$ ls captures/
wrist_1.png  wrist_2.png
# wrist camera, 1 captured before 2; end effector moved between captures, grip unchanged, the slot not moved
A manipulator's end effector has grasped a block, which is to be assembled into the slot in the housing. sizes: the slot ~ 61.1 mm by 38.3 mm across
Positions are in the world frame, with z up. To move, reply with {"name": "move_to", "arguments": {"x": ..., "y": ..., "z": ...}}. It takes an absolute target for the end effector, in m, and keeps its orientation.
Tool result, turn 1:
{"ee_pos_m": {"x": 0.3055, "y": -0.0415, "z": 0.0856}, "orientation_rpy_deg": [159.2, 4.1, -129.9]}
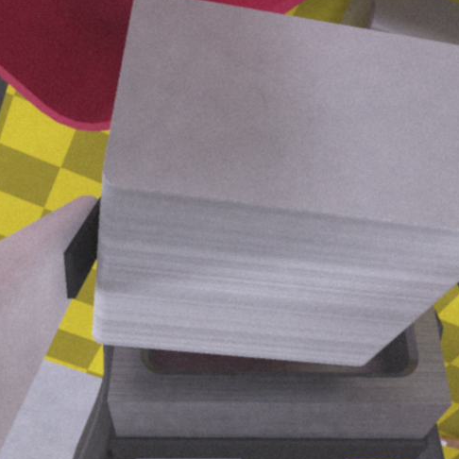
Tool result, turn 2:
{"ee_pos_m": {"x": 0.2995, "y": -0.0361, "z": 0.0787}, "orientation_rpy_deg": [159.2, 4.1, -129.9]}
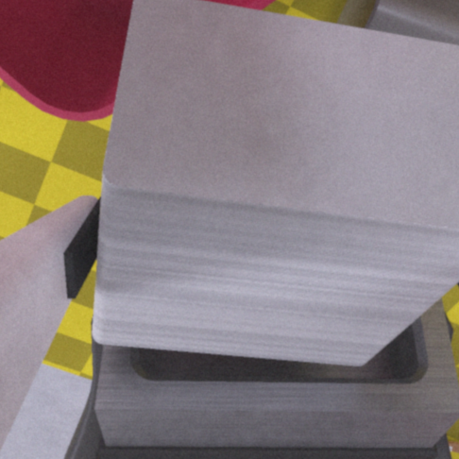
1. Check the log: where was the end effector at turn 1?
{"x": 0.3055, "y": -0.0415, "z": 0.0856}
